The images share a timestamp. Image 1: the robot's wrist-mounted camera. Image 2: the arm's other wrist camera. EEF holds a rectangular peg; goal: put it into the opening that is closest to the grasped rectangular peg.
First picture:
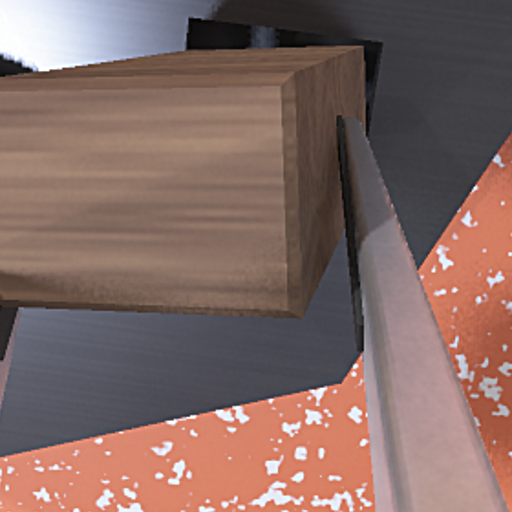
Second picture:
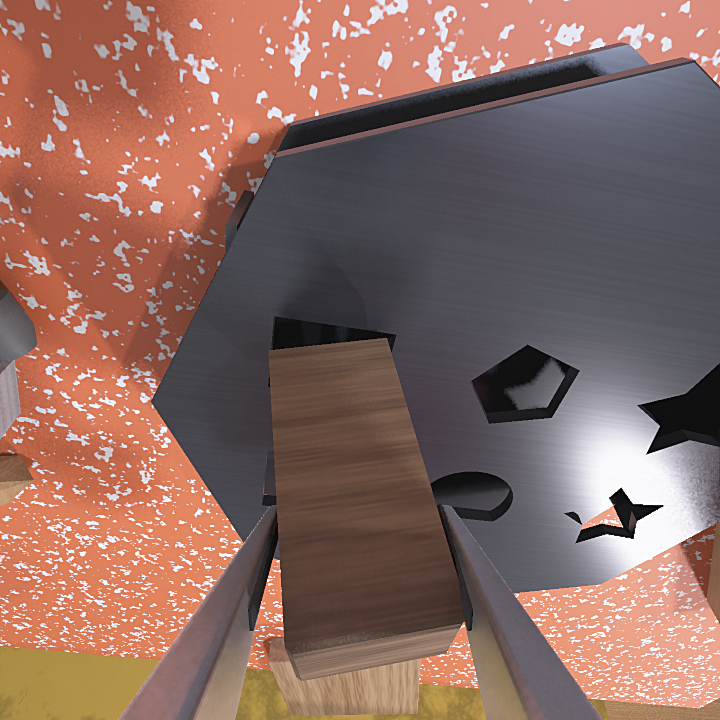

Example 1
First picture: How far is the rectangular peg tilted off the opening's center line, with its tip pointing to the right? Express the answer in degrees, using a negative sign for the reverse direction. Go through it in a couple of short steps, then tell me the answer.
Tip at (274, 114)
50 mm back along its center line: (202, 156)
If it were straight, that would be at (268, 210)
The difference has a component of 66.2 px to the left
At about 7.62 px/mm, that's 66.2 / 7.62 = 8.7 mm
Its tail end leans asin(8.7 / 50) = 10° that way, so its tip points to the right
=> +10
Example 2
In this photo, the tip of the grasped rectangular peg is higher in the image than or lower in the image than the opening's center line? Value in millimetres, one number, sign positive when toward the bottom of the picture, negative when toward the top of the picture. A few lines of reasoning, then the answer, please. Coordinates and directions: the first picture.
Tip at (274, 114), opening at (276, 100)
Gap along the axis ≈ 5.8 mm
Pushed straight in, it lands at (275, 106)
Its miss has a component of 6.1 px toward the bottom of the picture
Scale that way ≈ 5.07 px/mm
Offset = 6.1 / 5.07 = 1.2 mm
=> +1.2
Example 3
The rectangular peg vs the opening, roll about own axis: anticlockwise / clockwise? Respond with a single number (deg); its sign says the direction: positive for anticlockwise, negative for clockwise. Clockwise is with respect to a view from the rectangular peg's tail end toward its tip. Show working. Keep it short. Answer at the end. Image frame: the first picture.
Across its tip, its midline runs from (272, 54) to (276, 173)
Matched to the opening, that would run from (283, 55) to (266, 172)
So it's rolled about 10° anticlockwise
=> +10
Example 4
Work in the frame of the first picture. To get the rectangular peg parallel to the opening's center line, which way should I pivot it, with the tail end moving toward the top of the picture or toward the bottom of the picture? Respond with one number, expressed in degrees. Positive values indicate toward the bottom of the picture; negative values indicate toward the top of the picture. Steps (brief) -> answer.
Tip at (274, 114)
50 mm back along its center line: (202, 156)
If it were straight, that would be at (268, 210)
The difference has a component of 49.2 px toward the top of the picture
At about 7.25 px/mm, that's 49.2 / 7.25 = 6.8 mm
Its tail end leans asin(6.8 / 50) = 8° that way, so its tip points toward the bottom of the picture
=> +8
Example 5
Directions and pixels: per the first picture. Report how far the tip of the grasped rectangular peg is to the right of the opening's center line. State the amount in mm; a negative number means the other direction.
-0.2
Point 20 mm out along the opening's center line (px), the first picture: (274, 128)
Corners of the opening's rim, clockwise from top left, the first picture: (188, 17), (383, 42), (360, 181), (173, 156)
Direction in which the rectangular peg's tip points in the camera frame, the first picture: [0.23, -0.10, 0.97]
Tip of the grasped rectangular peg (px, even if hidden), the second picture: (329, 370)
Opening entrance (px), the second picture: (329, 361)
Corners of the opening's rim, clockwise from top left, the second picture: (273, 316), (396, 334), (378, 401), (268, 386)
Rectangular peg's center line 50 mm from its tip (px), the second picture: (355, 525)
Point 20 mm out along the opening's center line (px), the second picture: (326, 405)
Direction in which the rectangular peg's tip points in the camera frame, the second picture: [-0.17, -0.72, 0.67]
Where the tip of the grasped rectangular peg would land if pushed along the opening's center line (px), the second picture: (330, 358)
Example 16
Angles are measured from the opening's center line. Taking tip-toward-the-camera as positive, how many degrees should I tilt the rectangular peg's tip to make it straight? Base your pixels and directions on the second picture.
-7 degrees
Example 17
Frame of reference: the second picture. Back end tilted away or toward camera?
away
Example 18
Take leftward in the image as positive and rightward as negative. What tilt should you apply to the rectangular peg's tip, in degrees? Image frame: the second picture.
-10°
